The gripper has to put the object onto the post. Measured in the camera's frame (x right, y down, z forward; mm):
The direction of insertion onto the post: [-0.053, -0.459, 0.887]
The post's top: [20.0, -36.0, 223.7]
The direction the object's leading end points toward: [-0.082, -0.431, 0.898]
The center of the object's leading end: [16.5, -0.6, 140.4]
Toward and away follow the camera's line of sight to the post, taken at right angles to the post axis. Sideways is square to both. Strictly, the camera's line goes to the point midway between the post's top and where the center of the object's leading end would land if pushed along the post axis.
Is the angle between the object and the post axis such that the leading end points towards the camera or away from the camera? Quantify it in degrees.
Away, 0.9°
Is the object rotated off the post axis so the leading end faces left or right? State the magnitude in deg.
Left, 2.2°
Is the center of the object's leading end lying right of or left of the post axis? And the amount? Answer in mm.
Left, 5.1 mm
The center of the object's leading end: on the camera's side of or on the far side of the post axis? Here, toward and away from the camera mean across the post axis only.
Camera's side
